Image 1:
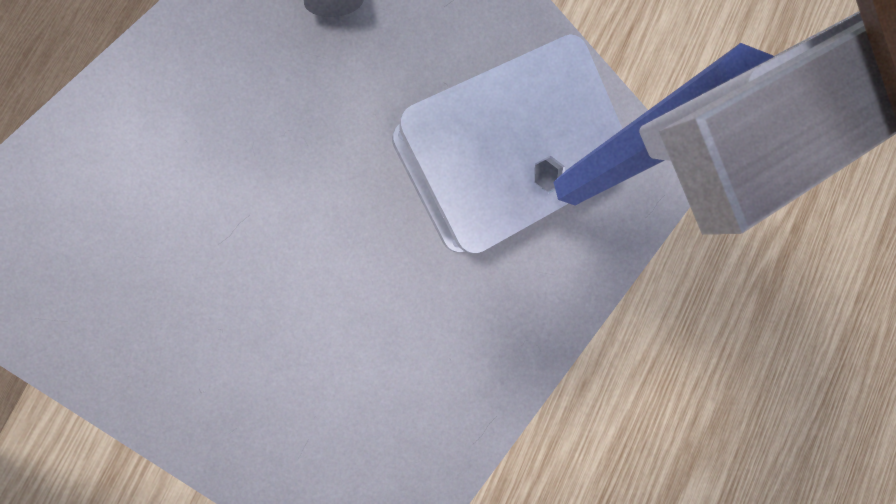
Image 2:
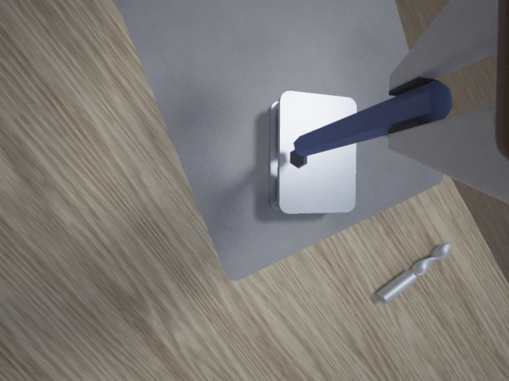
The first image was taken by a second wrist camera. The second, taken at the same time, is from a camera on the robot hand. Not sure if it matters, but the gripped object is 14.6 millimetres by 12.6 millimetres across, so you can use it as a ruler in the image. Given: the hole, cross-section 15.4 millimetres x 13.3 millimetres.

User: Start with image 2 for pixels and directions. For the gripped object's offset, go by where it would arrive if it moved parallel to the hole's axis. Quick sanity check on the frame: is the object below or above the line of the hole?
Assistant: Above
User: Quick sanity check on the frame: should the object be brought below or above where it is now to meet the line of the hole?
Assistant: Below
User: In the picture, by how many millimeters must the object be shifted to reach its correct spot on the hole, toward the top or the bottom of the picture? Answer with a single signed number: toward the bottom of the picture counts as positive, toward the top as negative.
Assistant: +7.3 mm
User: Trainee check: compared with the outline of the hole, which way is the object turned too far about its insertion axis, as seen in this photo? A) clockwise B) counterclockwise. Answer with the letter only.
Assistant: B
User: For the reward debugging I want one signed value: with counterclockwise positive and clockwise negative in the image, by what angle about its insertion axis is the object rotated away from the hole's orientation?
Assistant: 14.1°
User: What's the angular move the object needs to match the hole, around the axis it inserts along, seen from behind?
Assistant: 14.1 degrees clockwise
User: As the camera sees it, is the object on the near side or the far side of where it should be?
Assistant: the near side
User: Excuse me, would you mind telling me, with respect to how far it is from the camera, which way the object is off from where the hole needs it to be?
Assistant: Too near the camera
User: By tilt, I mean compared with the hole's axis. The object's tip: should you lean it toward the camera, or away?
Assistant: away
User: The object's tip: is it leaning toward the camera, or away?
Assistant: toward
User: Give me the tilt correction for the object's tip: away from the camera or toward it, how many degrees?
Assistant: Away from the camera, 9.9°
